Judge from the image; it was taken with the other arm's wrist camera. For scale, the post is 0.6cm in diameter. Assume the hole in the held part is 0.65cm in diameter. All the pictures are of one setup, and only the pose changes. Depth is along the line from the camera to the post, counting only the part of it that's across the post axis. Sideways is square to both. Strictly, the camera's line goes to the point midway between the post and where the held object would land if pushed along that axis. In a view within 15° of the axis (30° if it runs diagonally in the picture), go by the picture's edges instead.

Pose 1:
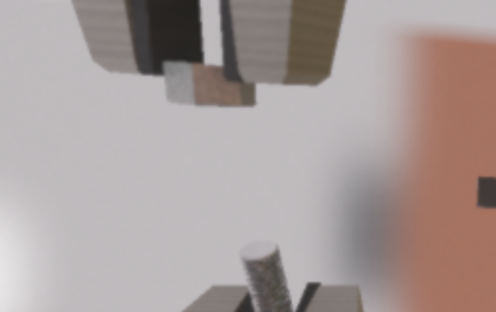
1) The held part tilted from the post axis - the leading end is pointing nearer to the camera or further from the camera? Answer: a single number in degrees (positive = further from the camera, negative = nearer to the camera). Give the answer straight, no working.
-15

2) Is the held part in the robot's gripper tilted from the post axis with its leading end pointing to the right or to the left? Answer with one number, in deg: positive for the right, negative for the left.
-11
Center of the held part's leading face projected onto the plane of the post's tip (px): (252, 253)

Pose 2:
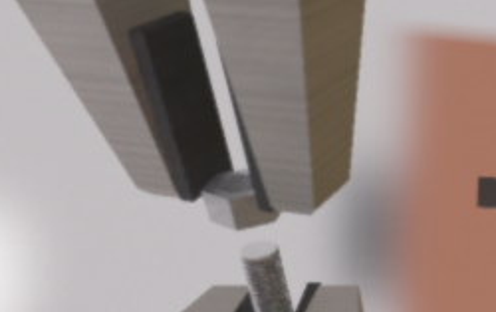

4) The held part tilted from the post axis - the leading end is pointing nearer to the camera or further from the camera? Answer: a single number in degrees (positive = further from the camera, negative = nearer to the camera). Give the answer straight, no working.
0

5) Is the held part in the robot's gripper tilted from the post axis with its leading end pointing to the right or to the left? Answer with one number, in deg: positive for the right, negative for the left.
0
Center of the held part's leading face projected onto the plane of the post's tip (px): (258, 248)

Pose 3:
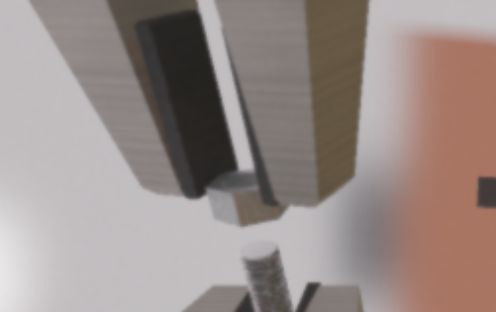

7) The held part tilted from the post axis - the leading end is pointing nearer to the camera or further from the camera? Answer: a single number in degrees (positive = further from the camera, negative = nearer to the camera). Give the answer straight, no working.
-5

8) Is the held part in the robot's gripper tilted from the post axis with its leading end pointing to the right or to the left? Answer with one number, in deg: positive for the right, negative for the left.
-1
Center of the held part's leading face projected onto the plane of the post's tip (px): (264, 251)
